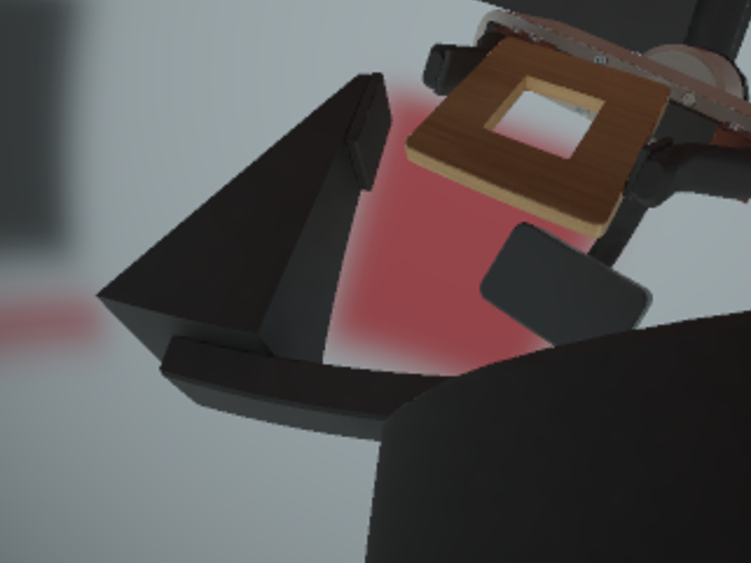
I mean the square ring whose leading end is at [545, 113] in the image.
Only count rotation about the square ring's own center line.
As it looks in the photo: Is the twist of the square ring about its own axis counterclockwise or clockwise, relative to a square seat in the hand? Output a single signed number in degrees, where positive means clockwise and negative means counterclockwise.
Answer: -9

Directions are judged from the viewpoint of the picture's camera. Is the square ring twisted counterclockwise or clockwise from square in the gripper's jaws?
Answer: counterclockwise

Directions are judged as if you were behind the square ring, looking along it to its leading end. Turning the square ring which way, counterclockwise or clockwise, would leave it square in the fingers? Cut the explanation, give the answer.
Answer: counterclockwise
